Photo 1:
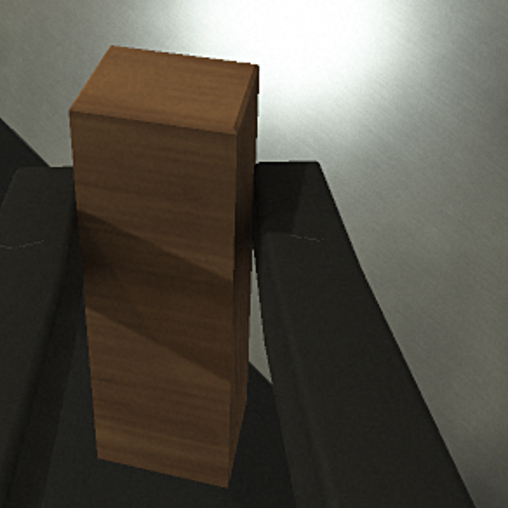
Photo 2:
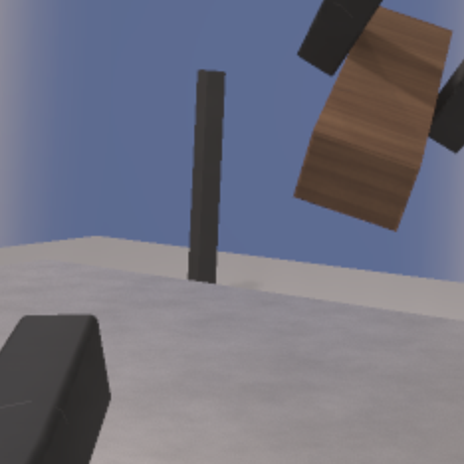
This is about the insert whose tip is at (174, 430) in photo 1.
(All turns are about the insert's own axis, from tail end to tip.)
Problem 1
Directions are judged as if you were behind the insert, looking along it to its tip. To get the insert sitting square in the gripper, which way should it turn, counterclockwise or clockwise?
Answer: counterclockwise

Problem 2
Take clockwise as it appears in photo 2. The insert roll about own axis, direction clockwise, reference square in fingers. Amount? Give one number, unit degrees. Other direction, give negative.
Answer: -15

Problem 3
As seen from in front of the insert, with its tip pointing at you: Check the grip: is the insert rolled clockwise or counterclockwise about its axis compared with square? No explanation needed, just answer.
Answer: counterclockwise
